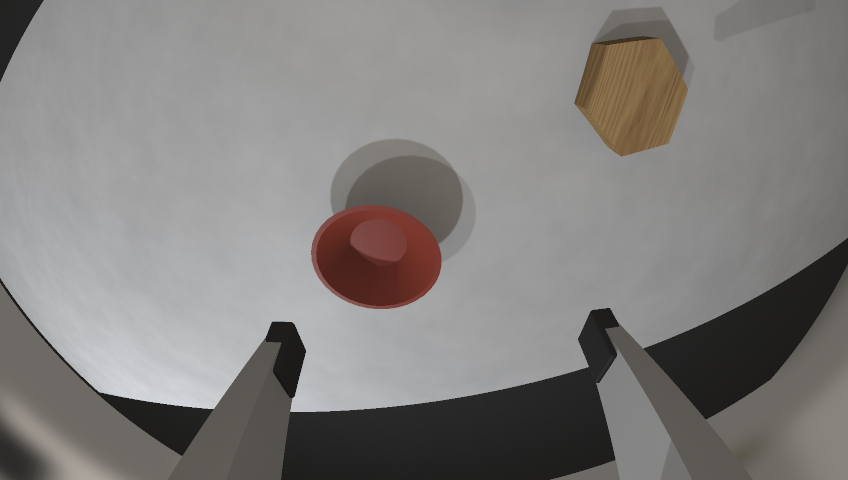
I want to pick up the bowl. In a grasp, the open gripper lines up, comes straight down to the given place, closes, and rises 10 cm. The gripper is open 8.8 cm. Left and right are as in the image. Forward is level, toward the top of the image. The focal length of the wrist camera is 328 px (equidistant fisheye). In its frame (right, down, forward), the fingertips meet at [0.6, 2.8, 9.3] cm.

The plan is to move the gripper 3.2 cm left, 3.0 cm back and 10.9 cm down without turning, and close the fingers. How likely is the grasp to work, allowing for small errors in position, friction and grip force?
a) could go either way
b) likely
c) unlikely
a
